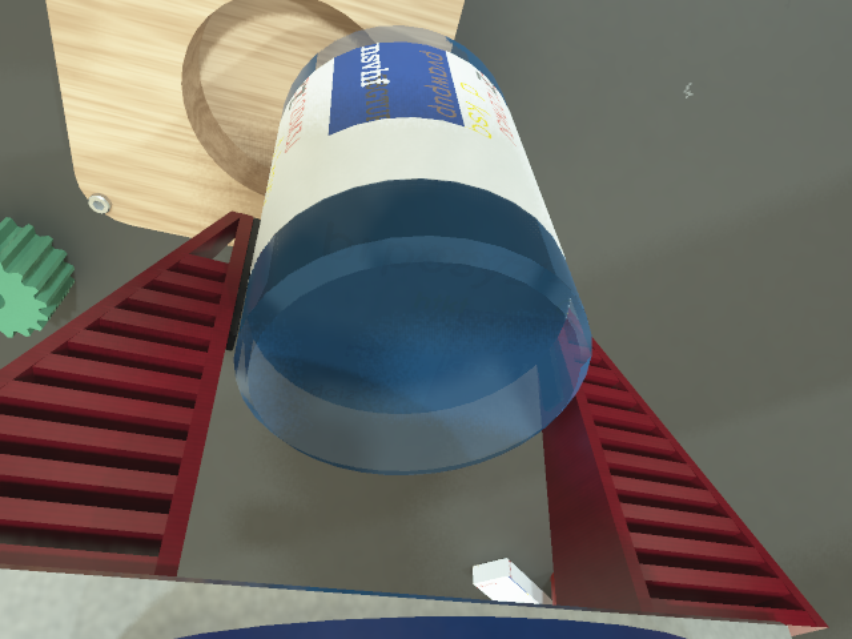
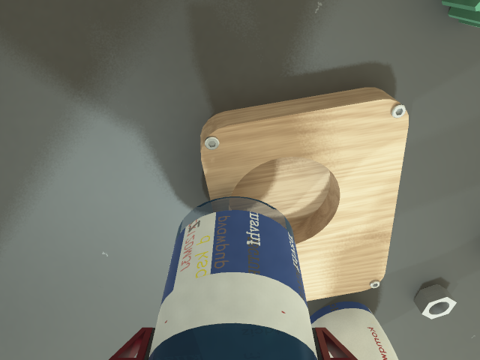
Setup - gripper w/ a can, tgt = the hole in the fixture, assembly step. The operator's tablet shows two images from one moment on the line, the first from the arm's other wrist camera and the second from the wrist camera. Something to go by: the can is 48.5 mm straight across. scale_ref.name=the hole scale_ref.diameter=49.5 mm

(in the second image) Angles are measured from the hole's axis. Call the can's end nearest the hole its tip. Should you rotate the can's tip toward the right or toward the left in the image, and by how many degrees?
Toward the left, 6°
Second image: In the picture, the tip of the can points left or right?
right
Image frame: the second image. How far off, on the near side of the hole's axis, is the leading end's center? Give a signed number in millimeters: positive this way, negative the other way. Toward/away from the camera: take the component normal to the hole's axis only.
-3
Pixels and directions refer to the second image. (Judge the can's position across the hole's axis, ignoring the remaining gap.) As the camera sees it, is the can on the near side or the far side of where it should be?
the far side
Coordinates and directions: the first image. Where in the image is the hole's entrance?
(293, 111)
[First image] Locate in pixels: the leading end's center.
(396, 140)
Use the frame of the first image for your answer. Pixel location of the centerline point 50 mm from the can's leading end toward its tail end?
(409, 298)
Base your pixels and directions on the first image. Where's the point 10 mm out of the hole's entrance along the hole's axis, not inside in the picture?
(284, 130)
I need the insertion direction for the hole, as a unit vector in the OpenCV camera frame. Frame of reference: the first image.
[0.02, -0.68, 0.73]
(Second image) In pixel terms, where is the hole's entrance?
(284, 205)
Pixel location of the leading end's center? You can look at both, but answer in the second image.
(235, 240)
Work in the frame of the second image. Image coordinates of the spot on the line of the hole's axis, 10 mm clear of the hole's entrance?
(290, 220)
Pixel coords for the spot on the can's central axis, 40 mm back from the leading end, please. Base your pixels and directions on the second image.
(234, 327)
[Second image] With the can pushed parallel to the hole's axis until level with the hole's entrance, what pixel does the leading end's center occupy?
(233, 222)
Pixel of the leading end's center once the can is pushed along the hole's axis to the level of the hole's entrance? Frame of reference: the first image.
(399, 118)
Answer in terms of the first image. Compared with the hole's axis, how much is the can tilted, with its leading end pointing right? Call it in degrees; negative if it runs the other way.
-6
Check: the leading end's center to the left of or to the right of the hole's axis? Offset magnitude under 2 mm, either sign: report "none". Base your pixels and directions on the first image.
right
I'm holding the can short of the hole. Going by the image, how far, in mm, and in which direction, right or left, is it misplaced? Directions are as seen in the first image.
23 mm, right
